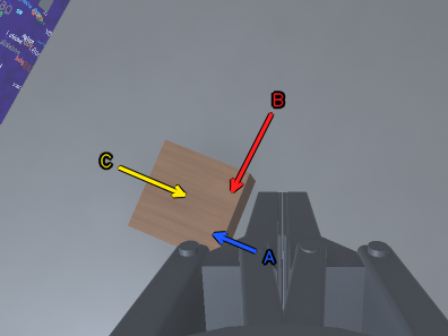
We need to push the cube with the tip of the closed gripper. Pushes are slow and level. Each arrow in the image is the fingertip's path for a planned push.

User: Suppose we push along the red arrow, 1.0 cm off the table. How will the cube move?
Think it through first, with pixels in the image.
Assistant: The push goes from [271, 114] to [232, 190].
In the image, it goes mostly down.
The center of mass is at [198, 201]. Projected to the push's height, it's at [203, 202].
The push's line passes right of the center of mass.
Pushing down, right of the center of mass, turns it clockwise.
Answer: It slides, and turns clockwise by about 40° (seen from above).
